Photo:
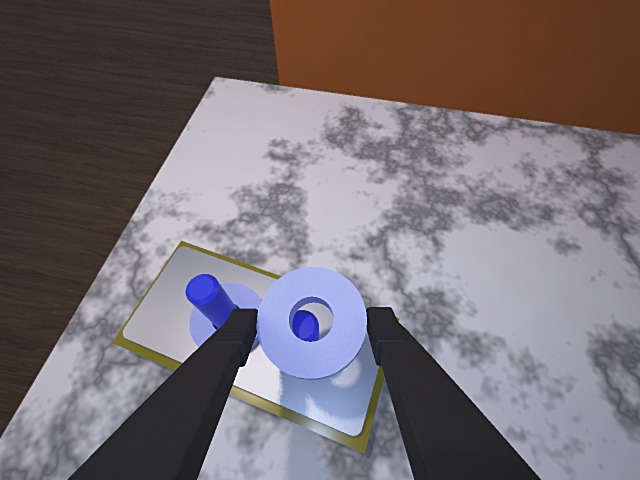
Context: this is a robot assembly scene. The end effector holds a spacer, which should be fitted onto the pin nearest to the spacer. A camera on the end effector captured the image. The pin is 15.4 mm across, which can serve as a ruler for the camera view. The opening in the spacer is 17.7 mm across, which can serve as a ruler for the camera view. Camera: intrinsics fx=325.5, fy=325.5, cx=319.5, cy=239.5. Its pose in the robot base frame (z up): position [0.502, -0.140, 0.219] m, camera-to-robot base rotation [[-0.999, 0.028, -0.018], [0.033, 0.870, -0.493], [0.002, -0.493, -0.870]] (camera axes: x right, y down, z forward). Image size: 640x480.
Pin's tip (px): (301, 325)
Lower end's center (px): (313, 323)
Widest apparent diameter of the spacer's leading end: 106 px
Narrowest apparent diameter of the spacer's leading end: 103 px
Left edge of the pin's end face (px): (288, 325)
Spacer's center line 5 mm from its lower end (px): (312, 320)
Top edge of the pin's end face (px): (301, 312)
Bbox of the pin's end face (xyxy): [288, 312, 314, 338]
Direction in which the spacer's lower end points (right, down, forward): [0.08, 0.44, 0.89]
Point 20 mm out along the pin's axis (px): (298, 311)
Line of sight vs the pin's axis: 15°
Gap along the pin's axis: 6.0 mm
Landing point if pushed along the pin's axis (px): (313, 327)

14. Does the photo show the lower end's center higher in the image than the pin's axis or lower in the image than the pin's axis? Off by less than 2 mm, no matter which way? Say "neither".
neither

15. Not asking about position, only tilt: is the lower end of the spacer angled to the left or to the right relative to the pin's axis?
Right

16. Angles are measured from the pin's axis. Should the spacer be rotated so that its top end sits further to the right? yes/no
yes

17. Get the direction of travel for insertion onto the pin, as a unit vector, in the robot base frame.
[0.00, 0.00, -1.00]

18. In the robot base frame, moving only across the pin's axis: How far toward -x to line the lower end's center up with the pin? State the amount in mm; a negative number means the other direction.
-5.3

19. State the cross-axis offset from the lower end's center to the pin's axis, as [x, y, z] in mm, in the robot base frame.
[5.3, -0.8, 0.0]

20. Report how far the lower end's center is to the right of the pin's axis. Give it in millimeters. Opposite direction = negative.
5.3

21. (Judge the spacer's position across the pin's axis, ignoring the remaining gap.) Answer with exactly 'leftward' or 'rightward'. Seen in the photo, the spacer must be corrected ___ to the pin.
leftward

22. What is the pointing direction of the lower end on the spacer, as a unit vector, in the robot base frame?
[-0.08, -0.05, -1.00]
